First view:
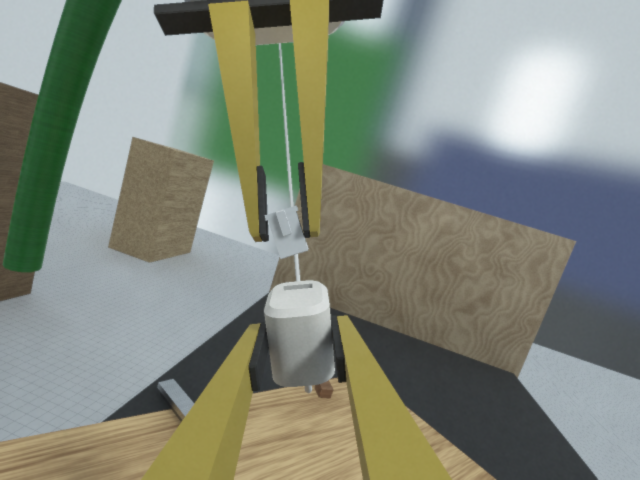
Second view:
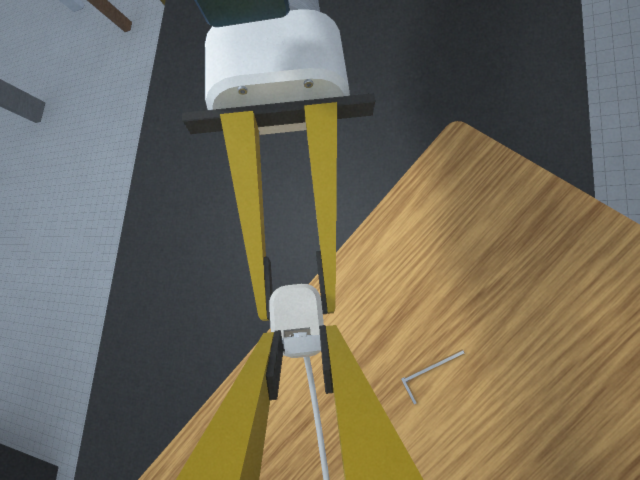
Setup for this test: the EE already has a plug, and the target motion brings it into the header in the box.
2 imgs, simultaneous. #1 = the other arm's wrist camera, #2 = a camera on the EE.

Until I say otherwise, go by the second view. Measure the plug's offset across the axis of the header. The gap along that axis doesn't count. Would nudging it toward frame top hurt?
No
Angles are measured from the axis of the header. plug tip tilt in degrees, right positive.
-13
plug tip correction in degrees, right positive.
13
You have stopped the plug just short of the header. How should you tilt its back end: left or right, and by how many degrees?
Left, 13°
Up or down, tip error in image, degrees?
Up 6°
